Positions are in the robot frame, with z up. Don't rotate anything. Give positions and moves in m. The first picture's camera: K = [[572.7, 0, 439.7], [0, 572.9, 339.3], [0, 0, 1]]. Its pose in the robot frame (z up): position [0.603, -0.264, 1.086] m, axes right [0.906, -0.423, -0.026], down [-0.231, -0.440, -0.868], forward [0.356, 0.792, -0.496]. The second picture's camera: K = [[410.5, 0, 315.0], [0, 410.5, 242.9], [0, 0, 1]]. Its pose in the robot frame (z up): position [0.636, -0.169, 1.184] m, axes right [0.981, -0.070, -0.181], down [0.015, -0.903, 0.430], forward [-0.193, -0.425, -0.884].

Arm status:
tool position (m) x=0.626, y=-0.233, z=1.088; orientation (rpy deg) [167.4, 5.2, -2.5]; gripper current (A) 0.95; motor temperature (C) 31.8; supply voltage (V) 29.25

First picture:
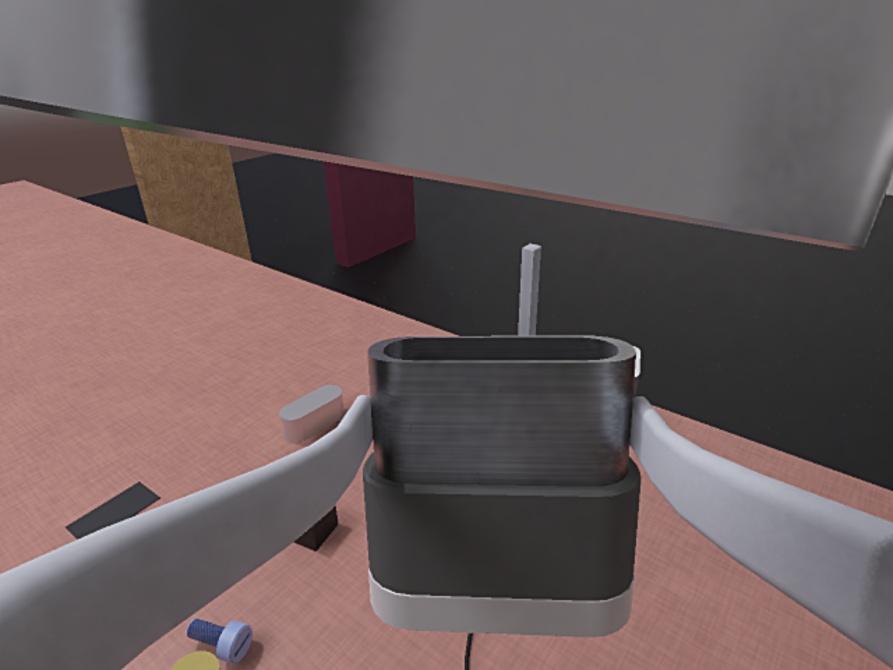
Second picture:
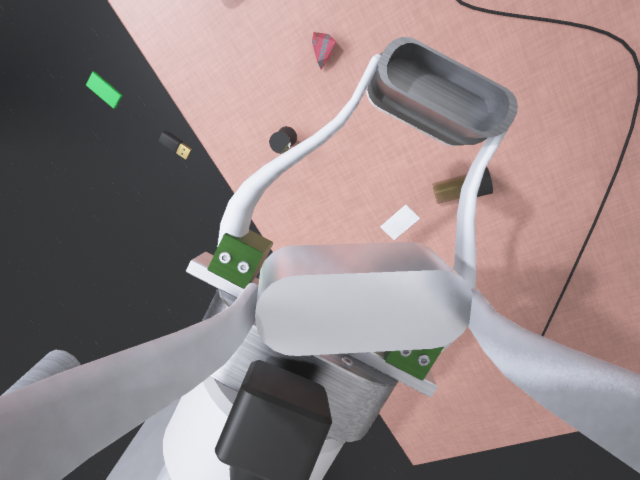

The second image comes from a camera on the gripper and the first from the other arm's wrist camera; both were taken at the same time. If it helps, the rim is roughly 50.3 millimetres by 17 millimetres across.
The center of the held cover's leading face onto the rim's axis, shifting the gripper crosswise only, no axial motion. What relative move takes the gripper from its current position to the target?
x=0.033, y=0.056, z=-0.016

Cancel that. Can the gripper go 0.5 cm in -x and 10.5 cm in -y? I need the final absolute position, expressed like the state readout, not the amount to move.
x=0.621, y=-0.338, z=1.088
